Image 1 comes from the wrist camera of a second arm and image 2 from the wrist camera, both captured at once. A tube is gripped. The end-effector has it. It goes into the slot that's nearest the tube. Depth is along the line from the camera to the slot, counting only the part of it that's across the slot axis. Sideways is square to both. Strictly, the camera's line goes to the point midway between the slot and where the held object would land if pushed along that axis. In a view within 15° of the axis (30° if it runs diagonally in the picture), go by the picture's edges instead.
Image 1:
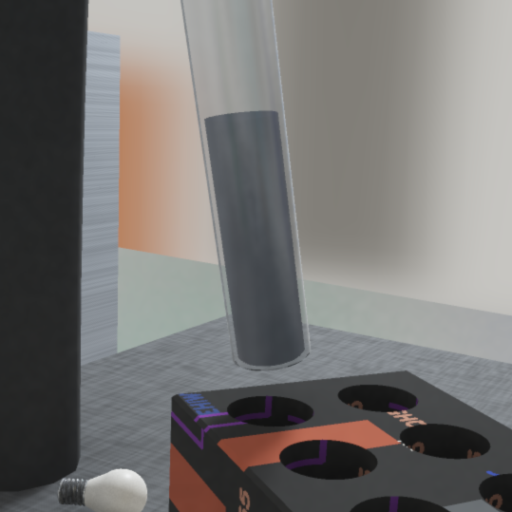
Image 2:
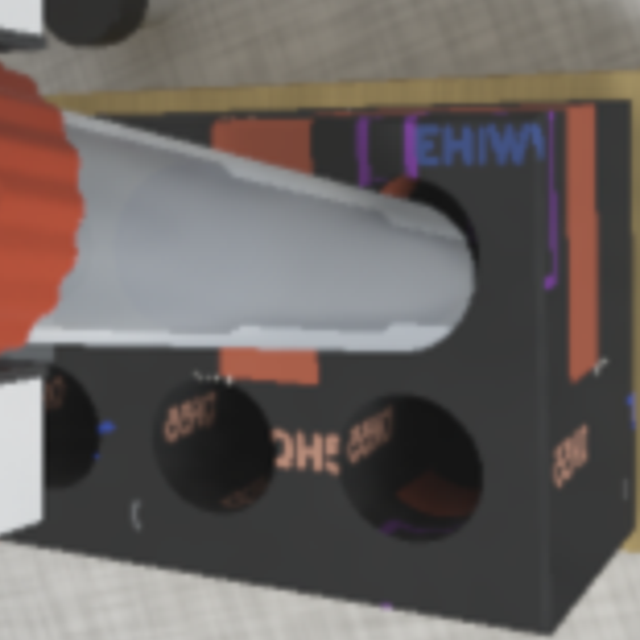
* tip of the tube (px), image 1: x=272, y=356
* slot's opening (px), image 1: x=270, y=410
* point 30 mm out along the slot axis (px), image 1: x=275, y=317
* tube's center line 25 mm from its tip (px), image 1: x=262, y=281
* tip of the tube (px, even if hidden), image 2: x=401, y=276
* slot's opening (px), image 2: x=402, y=251
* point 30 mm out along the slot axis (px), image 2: x=336, y=274
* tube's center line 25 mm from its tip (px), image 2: x=342, y=268
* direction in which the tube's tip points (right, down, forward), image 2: [0.57, 0.09, 0.82]
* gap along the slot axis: 16 mm
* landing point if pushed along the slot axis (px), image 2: x=433, y=264
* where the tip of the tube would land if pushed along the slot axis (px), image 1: x=269, y=404

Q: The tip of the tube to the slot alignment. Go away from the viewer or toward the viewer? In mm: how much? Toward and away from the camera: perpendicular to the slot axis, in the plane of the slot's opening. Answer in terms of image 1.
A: 6 mm toward

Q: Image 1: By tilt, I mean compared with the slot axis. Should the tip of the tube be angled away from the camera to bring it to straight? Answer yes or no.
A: no

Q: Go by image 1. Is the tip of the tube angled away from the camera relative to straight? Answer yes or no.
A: yes

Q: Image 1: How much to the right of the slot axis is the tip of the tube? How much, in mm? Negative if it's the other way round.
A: 0

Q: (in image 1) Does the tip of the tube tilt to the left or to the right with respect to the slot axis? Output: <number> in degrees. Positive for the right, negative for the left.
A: 10

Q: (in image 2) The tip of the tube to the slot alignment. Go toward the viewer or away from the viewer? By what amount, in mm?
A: 4 mm away

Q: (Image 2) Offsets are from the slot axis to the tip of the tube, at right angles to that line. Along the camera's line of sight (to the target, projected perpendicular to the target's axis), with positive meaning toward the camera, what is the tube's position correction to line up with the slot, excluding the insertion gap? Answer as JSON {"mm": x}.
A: {"mm": -4}
